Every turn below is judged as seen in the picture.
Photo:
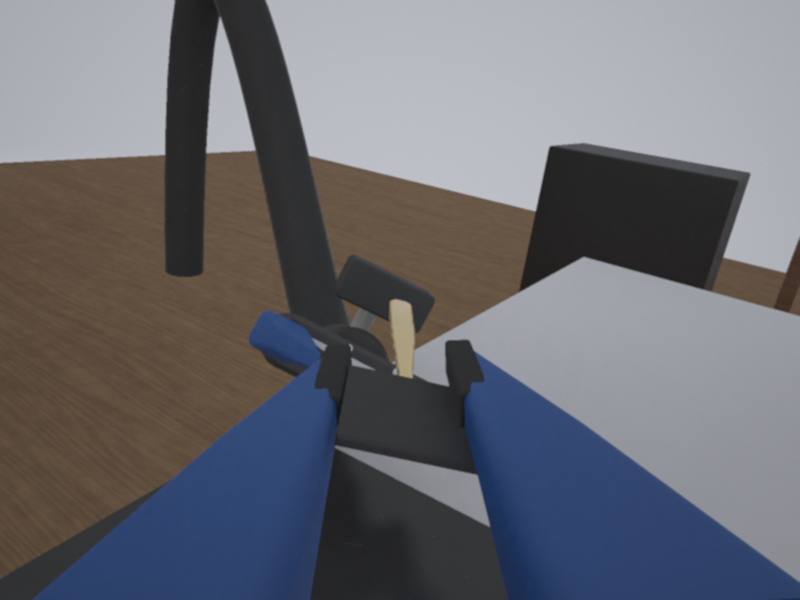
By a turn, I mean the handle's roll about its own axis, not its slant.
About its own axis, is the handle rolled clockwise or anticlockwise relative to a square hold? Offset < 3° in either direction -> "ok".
Clockwise
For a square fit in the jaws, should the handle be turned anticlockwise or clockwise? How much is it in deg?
Anticlockwise, 16°
